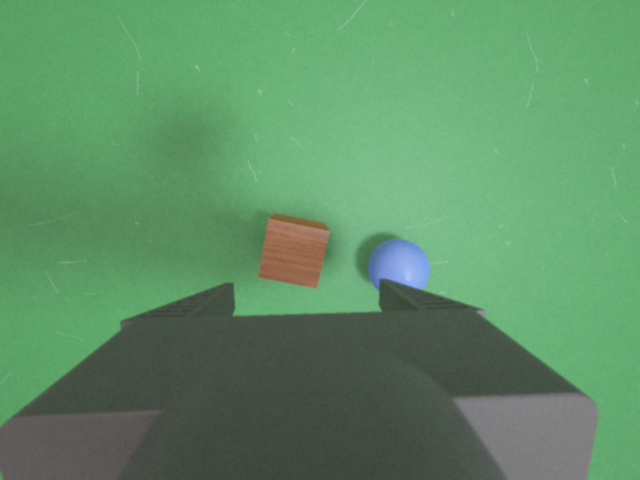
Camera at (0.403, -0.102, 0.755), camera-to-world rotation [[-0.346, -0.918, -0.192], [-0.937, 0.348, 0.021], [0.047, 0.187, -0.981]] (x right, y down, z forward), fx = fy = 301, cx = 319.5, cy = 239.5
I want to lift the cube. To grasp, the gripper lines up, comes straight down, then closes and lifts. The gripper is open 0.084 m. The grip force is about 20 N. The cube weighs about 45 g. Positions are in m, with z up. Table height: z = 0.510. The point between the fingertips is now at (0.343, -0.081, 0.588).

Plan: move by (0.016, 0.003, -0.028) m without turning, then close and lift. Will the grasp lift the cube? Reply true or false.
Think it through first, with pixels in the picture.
Open fingertips: (230, 259) and (357, 257)
Their height above the table: 0.051 m
Way in: clear.
Between the pads: nothing. They close 0.009 m short of it.
Answer: false

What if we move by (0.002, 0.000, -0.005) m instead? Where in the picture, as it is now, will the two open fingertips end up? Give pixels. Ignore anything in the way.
(235, 289) and (376, 286)

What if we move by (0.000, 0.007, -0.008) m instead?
(226, 294) and (364, 291)

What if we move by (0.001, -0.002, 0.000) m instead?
(237, 292) and (382, 288)

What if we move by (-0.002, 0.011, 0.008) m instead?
(214, 309) and (365, 305)
